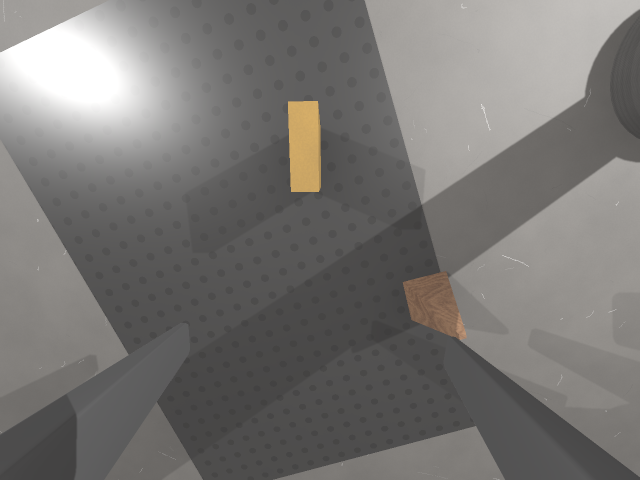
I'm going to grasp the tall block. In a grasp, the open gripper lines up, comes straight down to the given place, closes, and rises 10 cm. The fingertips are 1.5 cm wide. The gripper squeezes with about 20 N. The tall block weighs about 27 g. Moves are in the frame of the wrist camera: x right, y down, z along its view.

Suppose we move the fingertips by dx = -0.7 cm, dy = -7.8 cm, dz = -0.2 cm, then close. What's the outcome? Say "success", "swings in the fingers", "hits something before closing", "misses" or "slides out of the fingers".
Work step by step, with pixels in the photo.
Open fingertips: (169, 147) and (430, 159)
Their height above the table: 7.2 cm
Way in: clear.
Between the pads: nothing. They close 0.9 cm short of it.
Answer: misses

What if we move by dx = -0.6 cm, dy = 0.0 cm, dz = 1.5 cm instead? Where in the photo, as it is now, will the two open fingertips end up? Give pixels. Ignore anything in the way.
(192, 324) and (418, 336)

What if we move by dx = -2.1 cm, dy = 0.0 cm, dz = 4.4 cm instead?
(189, 309) and (372, 318)

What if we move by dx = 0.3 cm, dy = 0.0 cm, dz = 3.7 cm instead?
(228, 312) and (420, 322)

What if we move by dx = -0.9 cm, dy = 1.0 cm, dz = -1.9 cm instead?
(135, 386) and (444, 402)

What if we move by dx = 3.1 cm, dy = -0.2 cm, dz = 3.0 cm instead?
(276, 312) and (478, 322)
